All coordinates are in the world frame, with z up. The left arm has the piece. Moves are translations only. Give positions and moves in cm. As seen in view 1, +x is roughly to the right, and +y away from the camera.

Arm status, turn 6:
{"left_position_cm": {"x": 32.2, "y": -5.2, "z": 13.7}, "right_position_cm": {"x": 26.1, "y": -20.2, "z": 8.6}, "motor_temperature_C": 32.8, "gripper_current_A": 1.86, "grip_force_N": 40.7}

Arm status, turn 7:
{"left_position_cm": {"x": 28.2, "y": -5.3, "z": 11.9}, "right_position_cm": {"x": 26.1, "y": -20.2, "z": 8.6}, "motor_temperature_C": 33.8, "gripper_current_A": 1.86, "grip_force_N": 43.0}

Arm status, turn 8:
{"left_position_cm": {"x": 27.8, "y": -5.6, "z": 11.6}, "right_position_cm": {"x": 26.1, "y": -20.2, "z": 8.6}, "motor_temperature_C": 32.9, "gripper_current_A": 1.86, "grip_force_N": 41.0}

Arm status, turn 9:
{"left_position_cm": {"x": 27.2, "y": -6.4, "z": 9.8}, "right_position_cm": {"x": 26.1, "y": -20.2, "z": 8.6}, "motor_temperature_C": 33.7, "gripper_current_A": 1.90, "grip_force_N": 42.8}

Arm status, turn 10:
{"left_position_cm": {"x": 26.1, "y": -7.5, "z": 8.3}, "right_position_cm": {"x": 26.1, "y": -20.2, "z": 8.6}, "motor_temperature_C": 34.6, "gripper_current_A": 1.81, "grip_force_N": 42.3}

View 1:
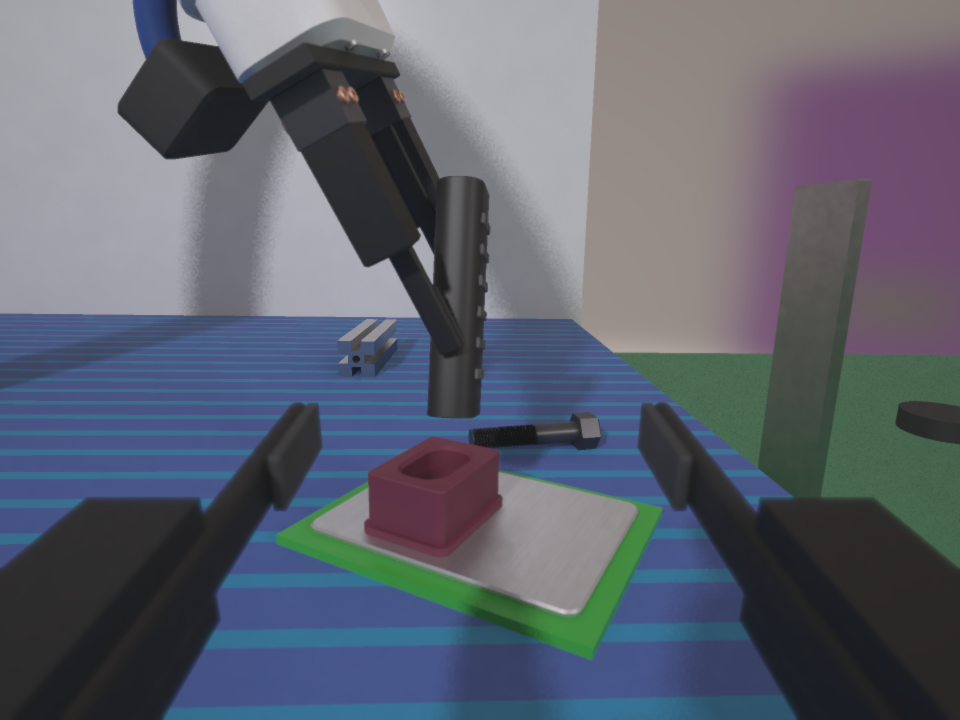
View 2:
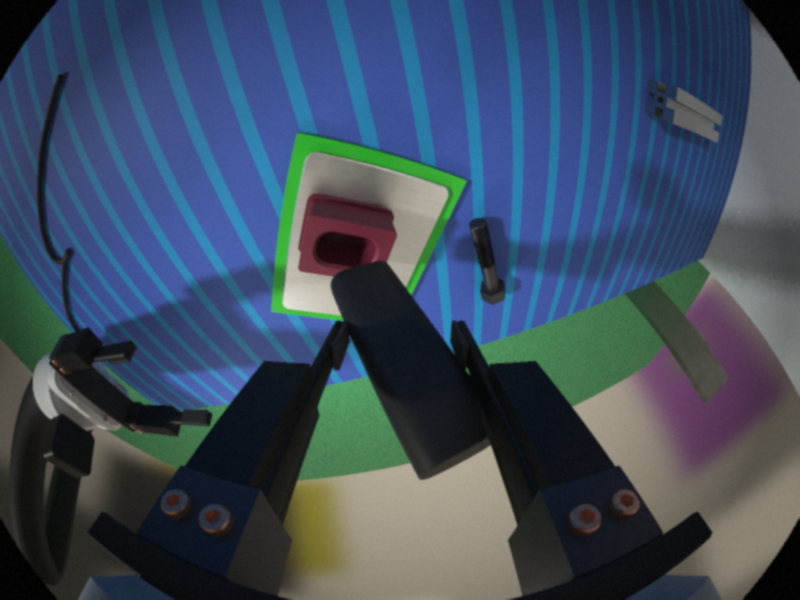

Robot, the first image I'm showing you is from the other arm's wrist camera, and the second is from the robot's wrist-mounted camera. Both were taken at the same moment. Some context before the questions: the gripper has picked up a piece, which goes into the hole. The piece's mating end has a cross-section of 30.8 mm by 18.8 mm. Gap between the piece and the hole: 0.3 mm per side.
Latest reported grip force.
42.3 N
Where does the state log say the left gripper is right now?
{"x": 26.1, "y": -7.5, "z": 8.3}
